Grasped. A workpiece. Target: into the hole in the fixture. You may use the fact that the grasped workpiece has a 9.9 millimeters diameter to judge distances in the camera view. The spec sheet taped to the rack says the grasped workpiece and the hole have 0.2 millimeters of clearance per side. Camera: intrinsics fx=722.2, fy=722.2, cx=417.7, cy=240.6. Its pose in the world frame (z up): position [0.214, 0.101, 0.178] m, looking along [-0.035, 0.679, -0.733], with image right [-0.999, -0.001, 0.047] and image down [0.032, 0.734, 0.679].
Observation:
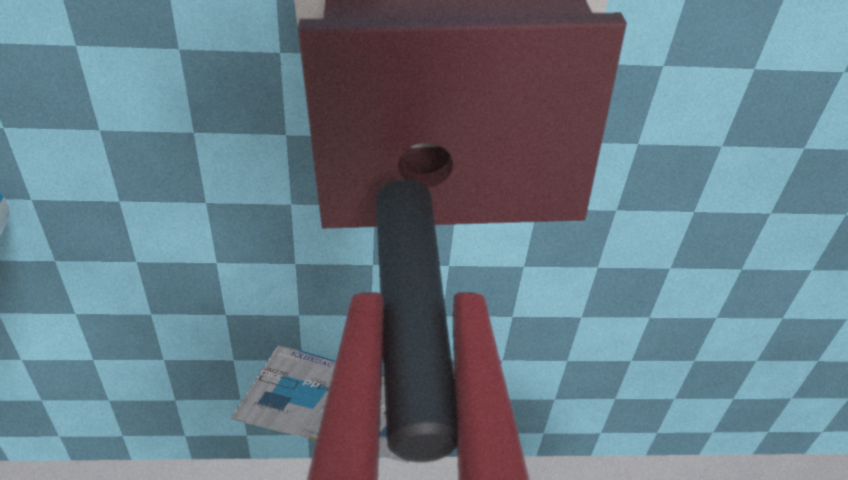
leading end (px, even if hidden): (403, 196)
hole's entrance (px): (425, 165)
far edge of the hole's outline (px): (426, 187)
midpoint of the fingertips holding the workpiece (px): (418, 308)
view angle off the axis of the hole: 37 degrees
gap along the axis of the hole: 8.4 mm
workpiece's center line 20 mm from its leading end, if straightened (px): (407, 277)
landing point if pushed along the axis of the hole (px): (402, 167)
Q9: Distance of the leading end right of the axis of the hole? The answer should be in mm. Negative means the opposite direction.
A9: -4.4
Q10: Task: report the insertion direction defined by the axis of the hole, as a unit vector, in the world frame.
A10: [0.00, 0.00, -1.00]
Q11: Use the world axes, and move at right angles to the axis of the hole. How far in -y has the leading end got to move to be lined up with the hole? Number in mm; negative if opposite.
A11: +0.3
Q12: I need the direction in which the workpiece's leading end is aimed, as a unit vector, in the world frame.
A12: [0.02, -0.07, -1.00]
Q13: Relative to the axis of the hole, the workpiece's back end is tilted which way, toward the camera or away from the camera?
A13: away
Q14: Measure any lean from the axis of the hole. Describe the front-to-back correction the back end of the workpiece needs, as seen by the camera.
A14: Leaning toward the camera
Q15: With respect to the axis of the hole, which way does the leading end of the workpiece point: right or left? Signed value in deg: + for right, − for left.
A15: -1
